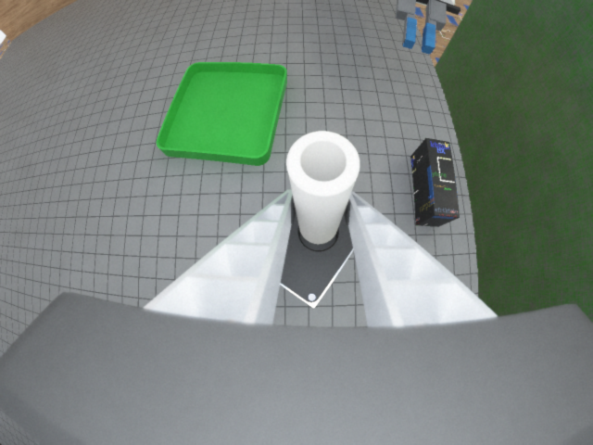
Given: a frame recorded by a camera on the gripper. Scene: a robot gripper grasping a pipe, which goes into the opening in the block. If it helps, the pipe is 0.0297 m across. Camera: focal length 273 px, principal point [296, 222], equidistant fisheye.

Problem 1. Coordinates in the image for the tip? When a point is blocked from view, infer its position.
[318, 225]

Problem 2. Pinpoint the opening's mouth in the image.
[318, 231]

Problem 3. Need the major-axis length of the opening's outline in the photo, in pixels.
39 px

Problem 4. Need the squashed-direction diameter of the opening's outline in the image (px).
37 px

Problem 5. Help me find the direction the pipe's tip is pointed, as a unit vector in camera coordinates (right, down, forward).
[0.06, 0.26, 0.97]

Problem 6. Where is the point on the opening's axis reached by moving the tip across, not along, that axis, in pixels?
[319, 225]

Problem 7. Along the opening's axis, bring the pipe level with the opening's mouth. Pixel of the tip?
[318, 231]

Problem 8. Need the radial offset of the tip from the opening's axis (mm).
0.4 mm
